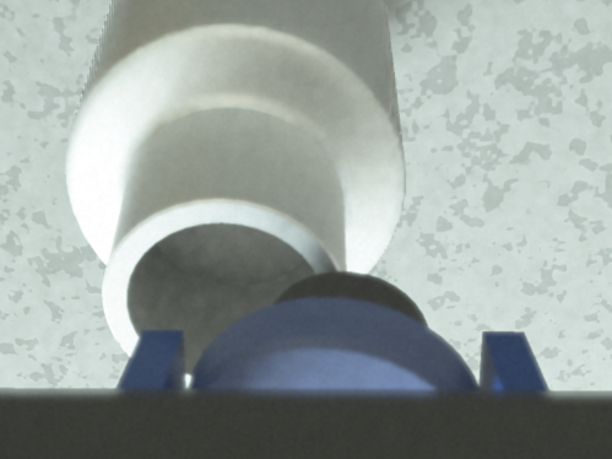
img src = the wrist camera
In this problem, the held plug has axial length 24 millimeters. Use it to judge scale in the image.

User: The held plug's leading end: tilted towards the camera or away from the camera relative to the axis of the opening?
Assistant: away
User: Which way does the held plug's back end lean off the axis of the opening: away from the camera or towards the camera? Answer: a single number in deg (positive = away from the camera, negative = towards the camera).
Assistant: -2
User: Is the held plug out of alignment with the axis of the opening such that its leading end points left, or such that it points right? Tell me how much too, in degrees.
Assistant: 6 degrees right
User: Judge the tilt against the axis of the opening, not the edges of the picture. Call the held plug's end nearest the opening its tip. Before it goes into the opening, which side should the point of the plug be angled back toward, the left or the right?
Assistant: It should be angled back toward the left.
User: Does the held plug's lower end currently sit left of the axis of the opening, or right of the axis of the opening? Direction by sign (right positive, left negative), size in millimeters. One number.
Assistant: +16.1
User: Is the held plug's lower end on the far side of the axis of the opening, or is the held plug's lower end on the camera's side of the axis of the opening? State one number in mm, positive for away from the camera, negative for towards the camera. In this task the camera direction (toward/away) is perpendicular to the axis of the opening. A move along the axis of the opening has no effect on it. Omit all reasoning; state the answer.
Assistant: +0.5
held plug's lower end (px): (346, 342)
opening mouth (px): (225, 307)
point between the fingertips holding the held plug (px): (332, 390)
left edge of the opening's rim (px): (126, 304)
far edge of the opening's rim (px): (227, 382)
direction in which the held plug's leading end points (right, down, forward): [0.11, -0.66, 0.74]
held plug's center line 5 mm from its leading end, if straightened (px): (347, 367)
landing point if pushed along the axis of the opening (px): (345, 314)
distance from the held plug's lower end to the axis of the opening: 16.1 mm
